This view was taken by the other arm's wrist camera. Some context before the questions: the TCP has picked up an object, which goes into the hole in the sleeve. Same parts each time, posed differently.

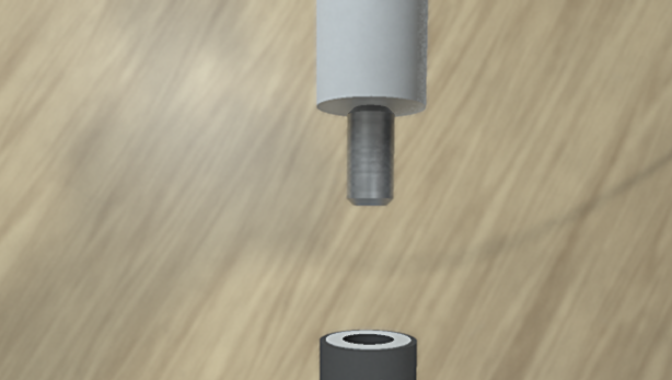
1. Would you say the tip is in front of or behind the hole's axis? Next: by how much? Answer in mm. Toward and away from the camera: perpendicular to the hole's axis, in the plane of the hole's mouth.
Behind, 0.1 mm

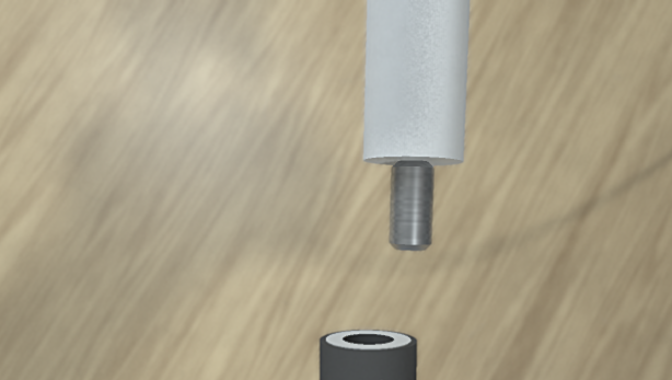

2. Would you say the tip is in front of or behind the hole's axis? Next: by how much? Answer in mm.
Behind, 6.3 mm

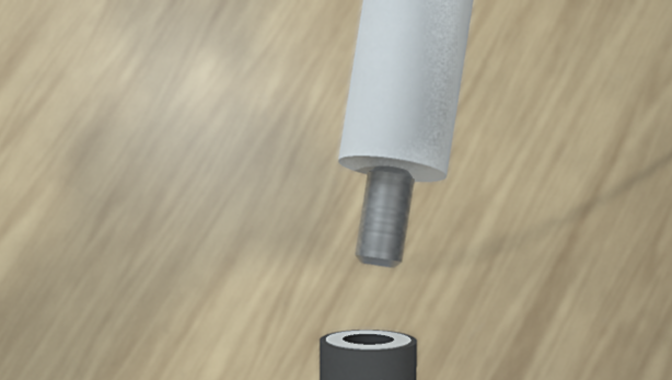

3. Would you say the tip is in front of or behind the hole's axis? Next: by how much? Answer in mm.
In front, 1.4 mm

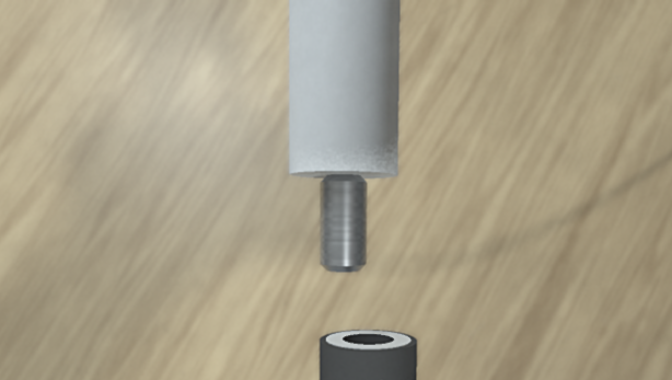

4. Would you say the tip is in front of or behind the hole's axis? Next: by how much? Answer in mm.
Behind, 0.5 mm

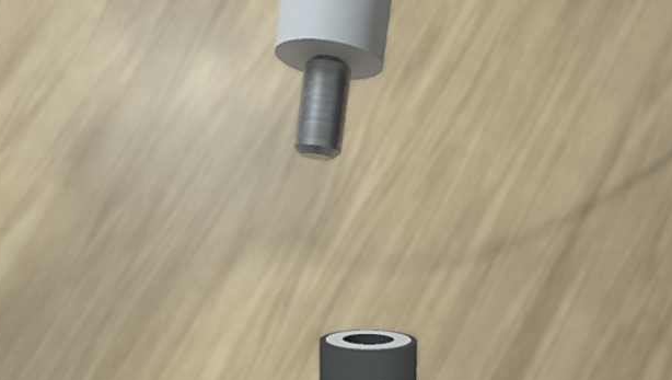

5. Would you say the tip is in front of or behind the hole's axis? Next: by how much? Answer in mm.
Behind, 0.5 mm

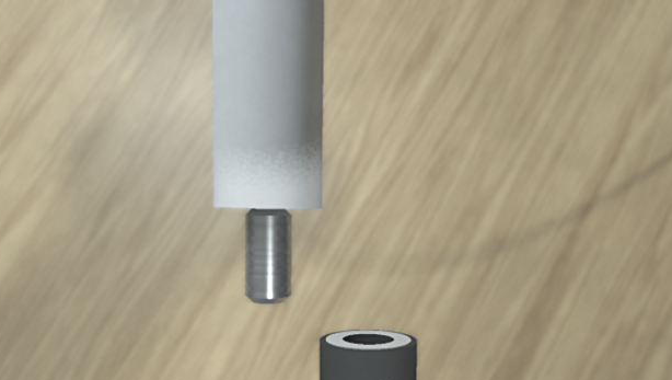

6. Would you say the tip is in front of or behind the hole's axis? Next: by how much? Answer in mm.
Behind, 2.3 mm

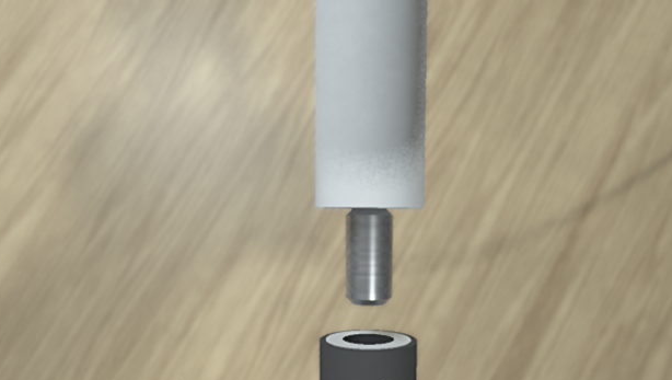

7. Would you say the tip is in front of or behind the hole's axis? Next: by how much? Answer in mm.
0.0 mm

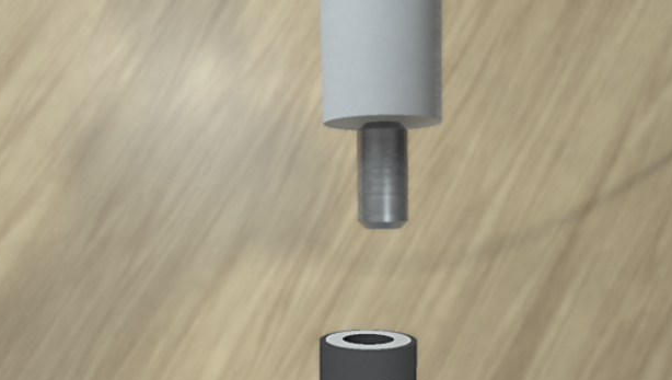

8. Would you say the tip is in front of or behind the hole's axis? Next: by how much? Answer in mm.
In front, 4.1 mm
